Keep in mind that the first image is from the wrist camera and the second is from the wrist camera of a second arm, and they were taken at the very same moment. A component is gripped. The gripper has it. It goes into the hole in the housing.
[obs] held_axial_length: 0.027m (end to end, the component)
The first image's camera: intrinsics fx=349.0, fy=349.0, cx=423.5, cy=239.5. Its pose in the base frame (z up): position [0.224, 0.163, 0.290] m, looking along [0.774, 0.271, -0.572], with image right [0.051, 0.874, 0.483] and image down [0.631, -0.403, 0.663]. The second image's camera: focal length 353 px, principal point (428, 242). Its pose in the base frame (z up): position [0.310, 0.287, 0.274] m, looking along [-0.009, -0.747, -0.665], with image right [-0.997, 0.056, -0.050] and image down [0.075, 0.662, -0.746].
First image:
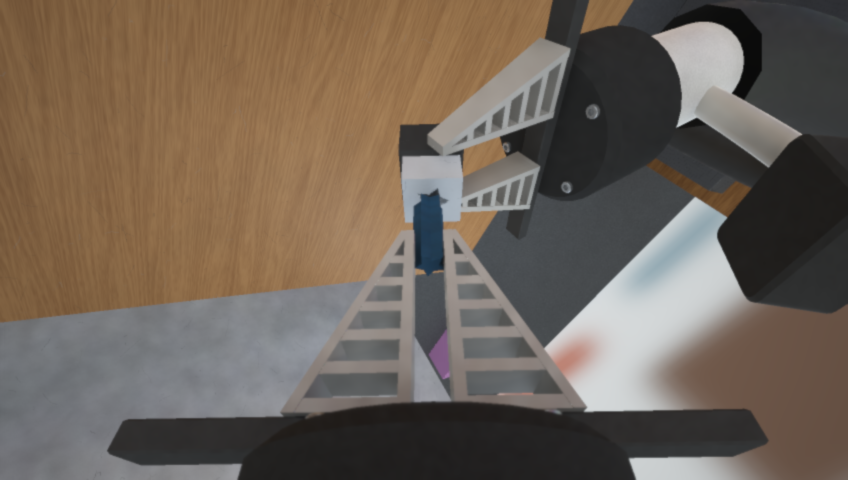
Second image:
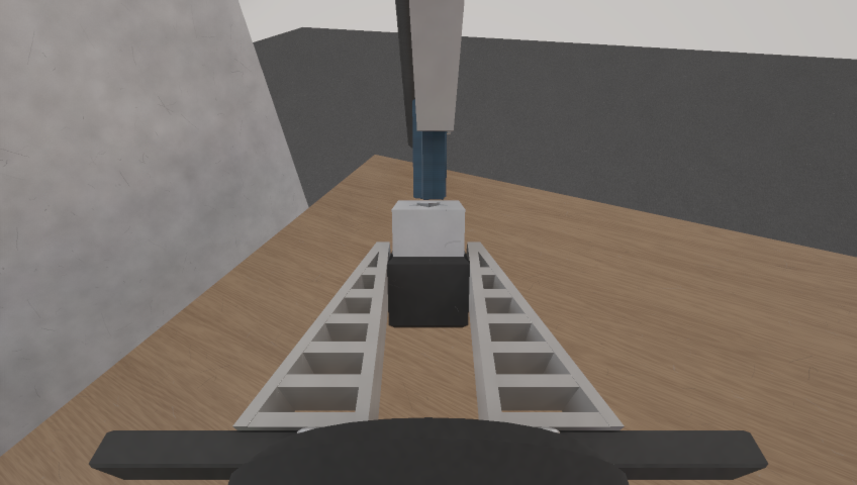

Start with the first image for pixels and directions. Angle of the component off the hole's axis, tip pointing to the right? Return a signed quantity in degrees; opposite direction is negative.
0
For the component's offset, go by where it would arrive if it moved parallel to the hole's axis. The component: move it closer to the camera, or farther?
Farther
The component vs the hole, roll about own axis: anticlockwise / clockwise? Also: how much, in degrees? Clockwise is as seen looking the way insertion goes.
Clockwise, 26 degrees
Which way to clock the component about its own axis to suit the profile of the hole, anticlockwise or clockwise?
Anticlockwise
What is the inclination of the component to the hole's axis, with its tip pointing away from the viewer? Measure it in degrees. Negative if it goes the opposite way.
0
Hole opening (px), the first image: (432, 201)
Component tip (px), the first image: (428, 203)
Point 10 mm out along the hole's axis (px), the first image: (433, 221)
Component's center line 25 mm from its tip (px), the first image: (429, 259)
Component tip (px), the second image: (430, 198)
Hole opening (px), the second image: (428, 204)
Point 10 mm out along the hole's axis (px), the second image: (428, 169)
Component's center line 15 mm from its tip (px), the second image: (430, 145)
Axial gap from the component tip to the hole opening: 1.6 mm
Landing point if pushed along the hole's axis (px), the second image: (430, 204)
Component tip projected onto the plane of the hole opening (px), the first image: (428, 199)
